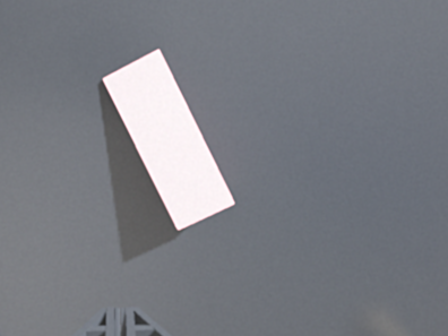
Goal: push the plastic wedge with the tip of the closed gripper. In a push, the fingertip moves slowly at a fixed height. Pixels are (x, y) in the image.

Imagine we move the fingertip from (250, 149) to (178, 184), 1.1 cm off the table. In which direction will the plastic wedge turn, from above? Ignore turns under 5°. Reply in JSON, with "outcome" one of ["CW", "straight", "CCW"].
{"outcome": "CW"}
